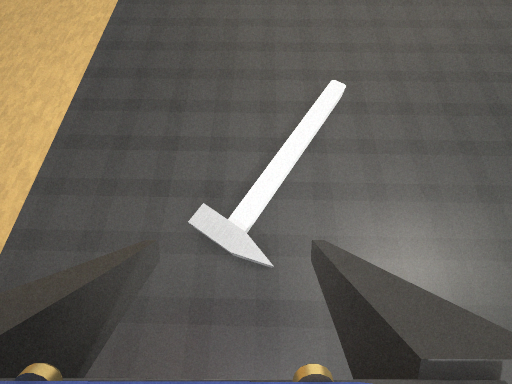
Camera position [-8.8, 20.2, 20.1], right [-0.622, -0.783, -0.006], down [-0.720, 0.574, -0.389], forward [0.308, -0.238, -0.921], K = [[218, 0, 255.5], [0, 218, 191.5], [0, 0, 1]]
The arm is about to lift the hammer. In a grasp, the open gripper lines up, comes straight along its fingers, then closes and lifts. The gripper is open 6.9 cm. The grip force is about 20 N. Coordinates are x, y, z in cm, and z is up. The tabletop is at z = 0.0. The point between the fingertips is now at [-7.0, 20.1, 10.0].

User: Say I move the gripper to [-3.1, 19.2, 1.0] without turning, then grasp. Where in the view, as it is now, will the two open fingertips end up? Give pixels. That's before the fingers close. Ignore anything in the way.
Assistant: [188, 222] and [265, 222]

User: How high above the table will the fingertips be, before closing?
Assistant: 1.0 cm

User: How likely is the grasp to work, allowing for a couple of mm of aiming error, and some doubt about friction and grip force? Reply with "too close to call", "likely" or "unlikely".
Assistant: likely

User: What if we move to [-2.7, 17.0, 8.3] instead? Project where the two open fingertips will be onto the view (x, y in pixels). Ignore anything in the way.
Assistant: [181, 166] and [292, 166]

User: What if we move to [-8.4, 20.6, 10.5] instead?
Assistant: [159, 283] and [329, 283]

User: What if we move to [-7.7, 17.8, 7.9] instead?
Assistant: [217, 239] and [341, 238]

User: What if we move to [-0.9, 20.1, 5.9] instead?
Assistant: [141, 189] and [237, 188]

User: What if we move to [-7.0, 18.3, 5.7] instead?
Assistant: [210, 241] and [316, 241]

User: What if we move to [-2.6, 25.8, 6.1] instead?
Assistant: [67, 261] and [179, 261]

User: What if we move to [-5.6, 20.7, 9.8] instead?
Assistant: [135, 234] and [280, 233]

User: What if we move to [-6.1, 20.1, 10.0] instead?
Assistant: [149, 233] and [297, 233]
